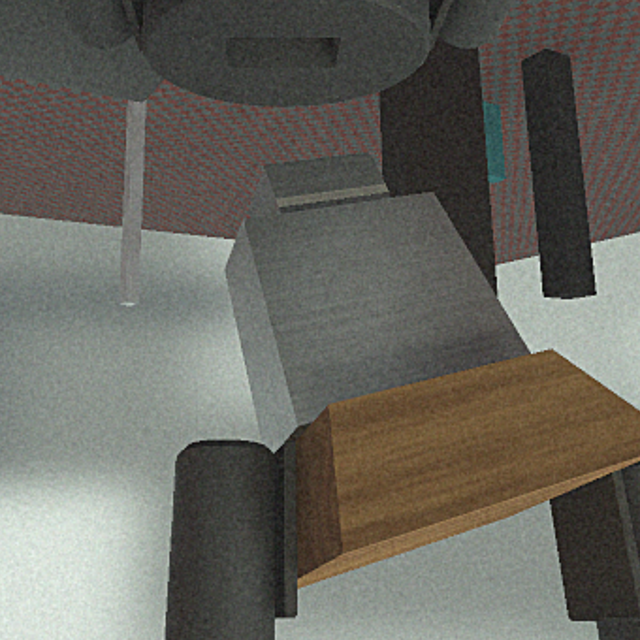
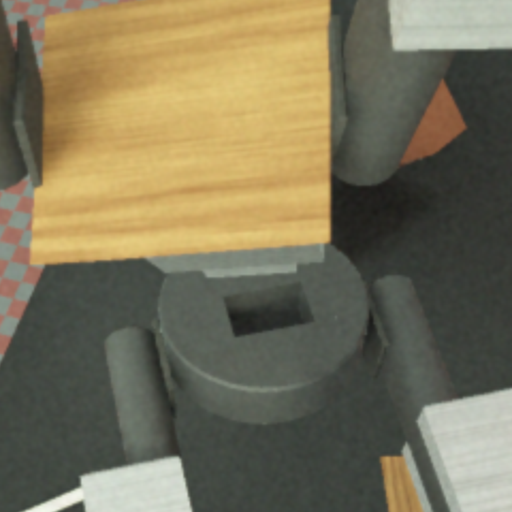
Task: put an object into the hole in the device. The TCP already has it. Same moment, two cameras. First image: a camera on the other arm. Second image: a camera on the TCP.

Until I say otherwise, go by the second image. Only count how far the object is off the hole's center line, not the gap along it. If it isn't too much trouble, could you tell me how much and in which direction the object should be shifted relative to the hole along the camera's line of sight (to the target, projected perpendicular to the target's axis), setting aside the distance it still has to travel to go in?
1.3 mm away from the camera

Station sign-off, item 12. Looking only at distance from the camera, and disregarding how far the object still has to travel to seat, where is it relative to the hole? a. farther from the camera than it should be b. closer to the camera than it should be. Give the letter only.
b

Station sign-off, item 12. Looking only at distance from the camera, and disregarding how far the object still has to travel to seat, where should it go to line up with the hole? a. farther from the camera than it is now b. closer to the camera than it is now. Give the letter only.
a

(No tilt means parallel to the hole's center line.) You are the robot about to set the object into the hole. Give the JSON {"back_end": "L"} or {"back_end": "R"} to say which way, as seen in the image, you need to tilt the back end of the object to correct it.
{"back_end": "R"}

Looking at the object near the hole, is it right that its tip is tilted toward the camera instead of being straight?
No

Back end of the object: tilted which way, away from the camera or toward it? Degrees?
Toward the camera, 21.9°

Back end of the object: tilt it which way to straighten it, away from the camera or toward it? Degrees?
Away from the camera, 21.9°

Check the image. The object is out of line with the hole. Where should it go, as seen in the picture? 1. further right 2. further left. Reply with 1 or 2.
1

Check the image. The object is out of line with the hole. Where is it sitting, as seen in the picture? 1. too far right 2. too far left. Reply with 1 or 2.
2

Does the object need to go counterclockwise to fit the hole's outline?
Yes
